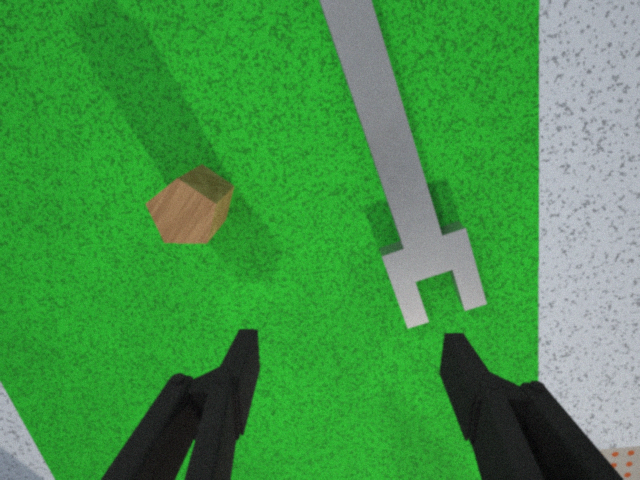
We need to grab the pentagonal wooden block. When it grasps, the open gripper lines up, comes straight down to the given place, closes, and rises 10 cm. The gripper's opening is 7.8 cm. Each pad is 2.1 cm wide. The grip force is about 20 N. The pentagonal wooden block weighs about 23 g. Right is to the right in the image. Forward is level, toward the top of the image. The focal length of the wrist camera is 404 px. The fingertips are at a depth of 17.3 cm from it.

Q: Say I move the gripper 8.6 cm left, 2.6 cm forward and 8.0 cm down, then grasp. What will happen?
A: It's held firmly, and lifts cleanly.

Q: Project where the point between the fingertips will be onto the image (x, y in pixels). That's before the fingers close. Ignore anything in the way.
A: (201, 230)

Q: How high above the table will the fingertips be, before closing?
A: 1.9 cm
